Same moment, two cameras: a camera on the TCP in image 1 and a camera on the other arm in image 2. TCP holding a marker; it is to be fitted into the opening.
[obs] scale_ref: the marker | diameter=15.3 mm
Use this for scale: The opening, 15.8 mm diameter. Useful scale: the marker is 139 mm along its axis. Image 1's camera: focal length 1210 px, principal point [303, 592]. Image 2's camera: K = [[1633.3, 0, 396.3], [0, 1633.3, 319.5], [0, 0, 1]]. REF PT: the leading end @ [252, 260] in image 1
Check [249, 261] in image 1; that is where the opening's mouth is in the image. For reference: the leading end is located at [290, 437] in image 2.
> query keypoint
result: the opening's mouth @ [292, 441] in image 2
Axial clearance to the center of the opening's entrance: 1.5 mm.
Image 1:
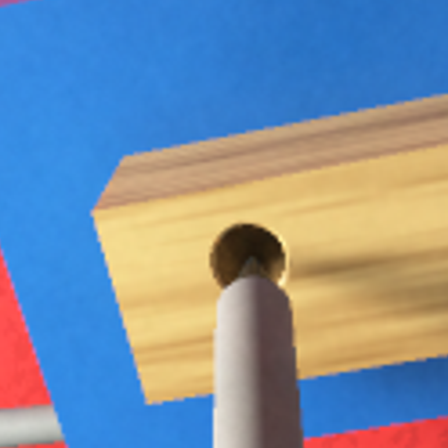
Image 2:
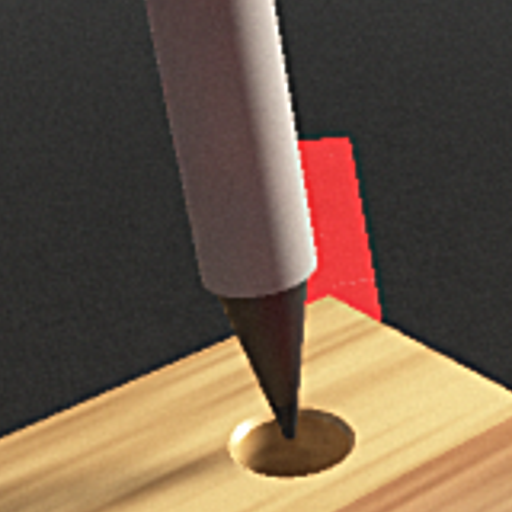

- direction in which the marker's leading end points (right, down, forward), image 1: [-0.05, -0.62, 0.78]
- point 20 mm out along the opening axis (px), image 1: [243, 294]
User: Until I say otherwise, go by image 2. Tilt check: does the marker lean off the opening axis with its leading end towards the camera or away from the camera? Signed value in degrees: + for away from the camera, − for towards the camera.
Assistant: -1.6
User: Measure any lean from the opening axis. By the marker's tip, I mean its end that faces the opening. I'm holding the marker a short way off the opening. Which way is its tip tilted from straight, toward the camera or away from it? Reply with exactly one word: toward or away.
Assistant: toward
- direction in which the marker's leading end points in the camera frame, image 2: [0.12, 0.87, 0.47]
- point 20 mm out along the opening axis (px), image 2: [283, 316]
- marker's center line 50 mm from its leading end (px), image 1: [256, 369]
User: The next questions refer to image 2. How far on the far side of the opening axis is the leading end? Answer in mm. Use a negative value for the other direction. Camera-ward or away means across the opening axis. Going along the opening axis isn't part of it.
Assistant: -1.1
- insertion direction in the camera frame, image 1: [0.03, -0.57, 0.82]
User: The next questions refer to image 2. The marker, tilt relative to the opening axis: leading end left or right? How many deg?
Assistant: right, 5.6°
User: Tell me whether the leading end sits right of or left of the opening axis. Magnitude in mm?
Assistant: left, 0.2 mm
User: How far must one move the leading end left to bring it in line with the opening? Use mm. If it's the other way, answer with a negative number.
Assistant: -0.2
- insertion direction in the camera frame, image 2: [0.02, 0.87, 0.49]
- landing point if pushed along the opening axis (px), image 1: [252, 257]
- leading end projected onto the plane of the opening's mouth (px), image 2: [291, 445]
